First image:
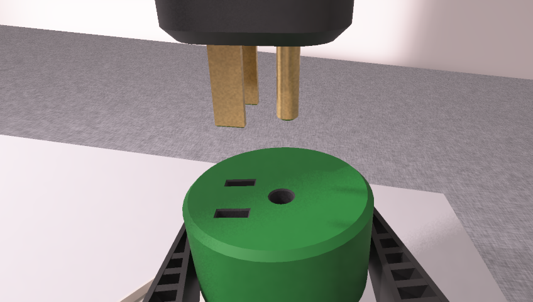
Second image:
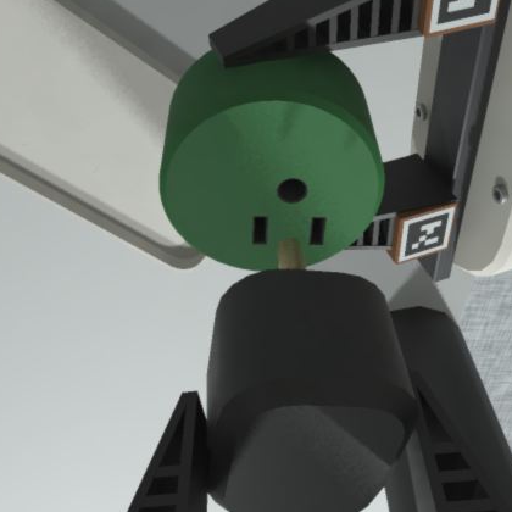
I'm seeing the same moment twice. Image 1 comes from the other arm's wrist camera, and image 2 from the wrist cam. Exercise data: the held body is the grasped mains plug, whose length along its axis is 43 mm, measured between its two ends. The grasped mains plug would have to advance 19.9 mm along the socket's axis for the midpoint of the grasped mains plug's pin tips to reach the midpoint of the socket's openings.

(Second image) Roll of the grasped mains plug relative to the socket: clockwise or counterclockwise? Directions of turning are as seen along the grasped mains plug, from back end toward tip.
clockwise

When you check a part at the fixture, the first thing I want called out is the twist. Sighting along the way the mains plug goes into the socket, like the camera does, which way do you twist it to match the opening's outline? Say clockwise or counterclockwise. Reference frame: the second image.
counterclockwise

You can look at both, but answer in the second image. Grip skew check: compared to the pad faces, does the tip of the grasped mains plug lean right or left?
left

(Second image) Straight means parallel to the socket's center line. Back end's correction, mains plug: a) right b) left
b

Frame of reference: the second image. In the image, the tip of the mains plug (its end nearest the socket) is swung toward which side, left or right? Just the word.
left

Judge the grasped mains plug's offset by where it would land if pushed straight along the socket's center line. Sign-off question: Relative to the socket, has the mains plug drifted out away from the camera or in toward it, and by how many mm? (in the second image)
In toward the camera, 3 mm

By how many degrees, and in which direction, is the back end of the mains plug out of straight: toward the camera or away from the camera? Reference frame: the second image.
3°, toward the camera

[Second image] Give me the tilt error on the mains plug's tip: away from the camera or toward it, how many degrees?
Away from the camera, 3°

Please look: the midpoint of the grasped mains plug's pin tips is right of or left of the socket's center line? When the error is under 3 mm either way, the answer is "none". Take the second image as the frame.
none

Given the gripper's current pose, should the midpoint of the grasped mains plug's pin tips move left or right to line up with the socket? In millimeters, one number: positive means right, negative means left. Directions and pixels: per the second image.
2
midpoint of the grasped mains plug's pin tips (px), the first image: (261, 115)
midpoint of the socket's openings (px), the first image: (257, 196)
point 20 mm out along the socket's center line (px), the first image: (249, 119)
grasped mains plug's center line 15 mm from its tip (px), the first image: (259, 46)
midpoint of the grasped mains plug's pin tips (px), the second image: (283, 269)
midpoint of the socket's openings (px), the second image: (290, 212)
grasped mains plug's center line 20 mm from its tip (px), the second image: (294, 348)
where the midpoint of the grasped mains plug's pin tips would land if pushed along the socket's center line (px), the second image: (279, 204)
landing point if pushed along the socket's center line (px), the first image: (267, 190)
